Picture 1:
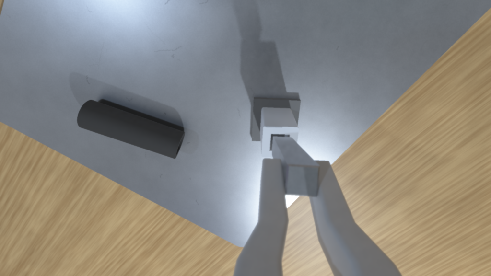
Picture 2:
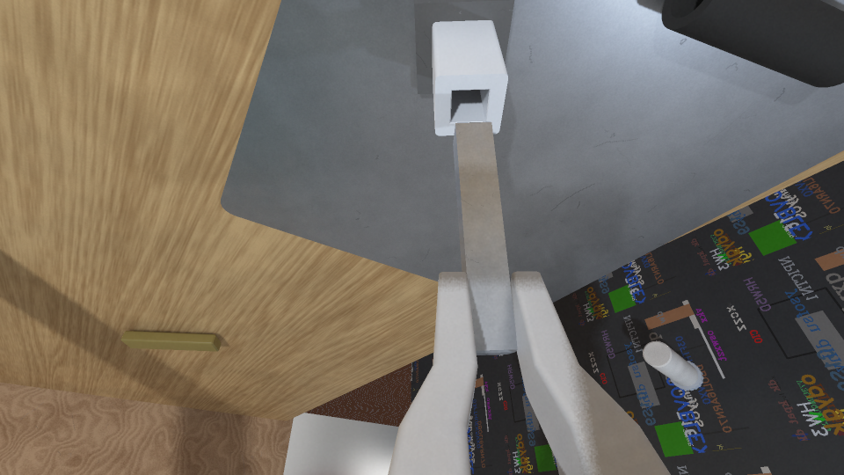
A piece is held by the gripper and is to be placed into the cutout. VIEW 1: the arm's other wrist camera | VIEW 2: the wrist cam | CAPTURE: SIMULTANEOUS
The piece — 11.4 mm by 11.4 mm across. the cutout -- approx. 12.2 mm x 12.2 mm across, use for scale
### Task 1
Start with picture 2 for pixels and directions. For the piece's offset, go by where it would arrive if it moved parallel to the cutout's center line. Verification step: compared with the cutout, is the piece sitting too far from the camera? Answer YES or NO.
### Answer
YES
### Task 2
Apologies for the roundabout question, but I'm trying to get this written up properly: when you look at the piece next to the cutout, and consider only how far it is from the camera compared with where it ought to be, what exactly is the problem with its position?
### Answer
It's too far from the camera
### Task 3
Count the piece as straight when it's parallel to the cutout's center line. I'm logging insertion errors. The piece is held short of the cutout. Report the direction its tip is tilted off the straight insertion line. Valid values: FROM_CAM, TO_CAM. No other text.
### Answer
TO_CAM
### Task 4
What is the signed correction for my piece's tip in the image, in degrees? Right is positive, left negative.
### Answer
-2°
